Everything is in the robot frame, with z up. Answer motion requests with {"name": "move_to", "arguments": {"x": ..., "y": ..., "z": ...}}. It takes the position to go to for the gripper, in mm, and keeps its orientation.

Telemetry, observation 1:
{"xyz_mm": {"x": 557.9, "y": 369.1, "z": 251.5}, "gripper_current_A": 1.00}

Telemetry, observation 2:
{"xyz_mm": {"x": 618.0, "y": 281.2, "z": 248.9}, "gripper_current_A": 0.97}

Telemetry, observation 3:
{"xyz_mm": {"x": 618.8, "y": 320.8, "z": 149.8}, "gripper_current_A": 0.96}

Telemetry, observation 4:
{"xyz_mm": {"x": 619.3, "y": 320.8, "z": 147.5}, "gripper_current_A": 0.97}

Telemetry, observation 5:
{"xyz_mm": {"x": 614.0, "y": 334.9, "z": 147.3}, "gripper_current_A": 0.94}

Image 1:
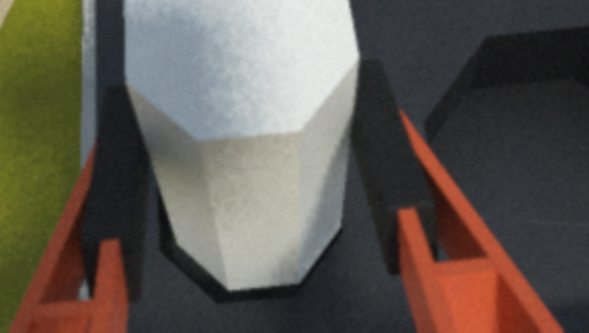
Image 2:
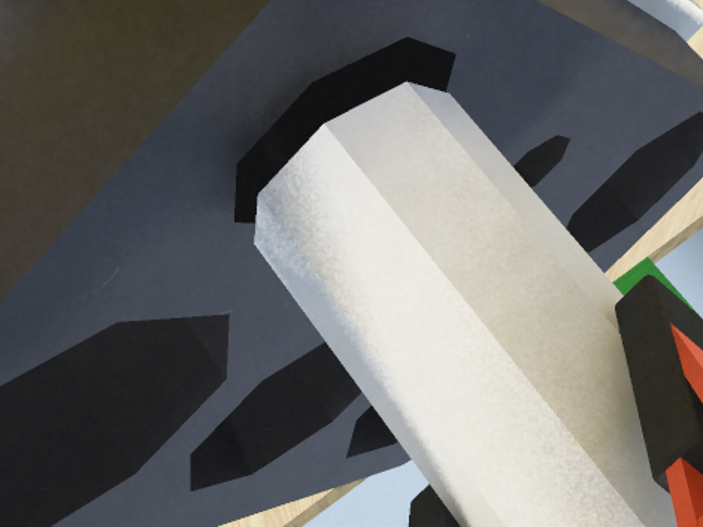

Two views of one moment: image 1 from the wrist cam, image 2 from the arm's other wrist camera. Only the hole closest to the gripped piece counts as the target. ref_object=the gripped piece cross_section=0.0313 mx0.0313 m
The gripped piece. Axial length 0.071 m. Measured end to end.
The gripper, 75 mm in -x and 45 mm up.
{"name": "move_to", "arguments": {"x": 539.0, "y": 334.9, "z": 192.3}}
